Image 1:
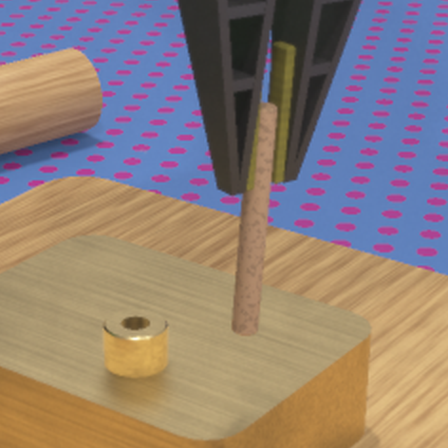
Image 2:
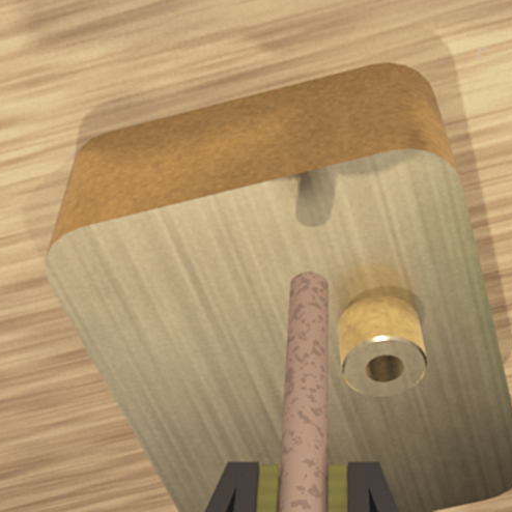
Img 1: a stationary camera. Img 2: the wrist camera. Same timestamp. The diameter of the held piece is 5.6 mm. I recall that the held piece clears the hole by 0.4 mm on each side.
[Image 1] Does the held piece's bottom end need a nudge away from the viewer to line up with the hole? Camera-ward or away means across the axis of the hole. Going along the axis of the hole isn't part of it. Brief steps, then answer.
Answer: Image 1: tip at (244, 331), hole at (135, 323)
Image 2: tip at (309, 283), hole at (384, 368)
Let g be the gap along the axis, d the offset away from image 1's camera, and s the offset to the right in image 1
s ≈ 23.2 mm
In image 1 it looks -1.9 mm out along the axis: 0.89 g + 0.46 d - 0.02 s = -1.9
In image 2 it looks -9.1 mm across the axis (right is positive): -0.74 d - 0.68 s = -9.1
Solving: g = 3.0 mm, d = -9.0 mm
Final answer: yes
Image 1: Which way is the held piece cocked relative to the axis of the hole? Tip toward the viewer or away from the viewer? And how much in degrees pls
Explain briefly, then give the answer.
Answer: If it were straight, the held piece would be seen about 62° from end-on
It's seen about 64° from end-on
Its tail end leans 64 - 62 = 2° away from the viewer, so its tip points toward the viewer
Final answer: toward, 2°
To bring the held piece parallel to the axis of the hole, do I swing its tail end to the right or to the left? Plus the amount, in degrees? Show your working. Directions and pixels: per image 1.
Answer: Tip at (244, 331)
30 mm back along its center line: (255, 197)
If it were straight, that would be at (247, 199)
The difference has a component of 8.2 px to the right
At about 4.97 px/mm, that's 8.2 / 4.97 = 1.6 mm
Its tail end leans asin(1.6 / 30) = 3° that way, so its tip points to the left
Final answer: left, 3°
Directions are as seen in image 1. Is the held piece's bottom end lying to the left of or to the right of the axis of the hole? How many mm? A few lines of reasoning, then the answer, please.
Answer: Tip at (244, 331), hole at (135, 323)
Gap along the axis ≈ 3.0 mm
Pushed straight in, it lands at (244, 343)
Its miss has a component of 108.8 px to the right
Scale that way ≈ 4.69 px/mm
Offset = 108.8 / 4.69 = 23.2 mm
Final answer: right, 23.2 mm
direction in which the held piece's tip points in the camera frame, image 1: [-0.05, 0.90, 0.43]
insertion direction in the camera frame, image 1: [0.01, 0.89, 0.46]
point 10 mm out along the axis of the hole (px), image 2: (392, 418)
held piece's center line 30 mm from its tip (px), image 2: (304, 454)
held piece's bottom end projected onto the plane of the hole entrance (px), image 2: (308, 270)
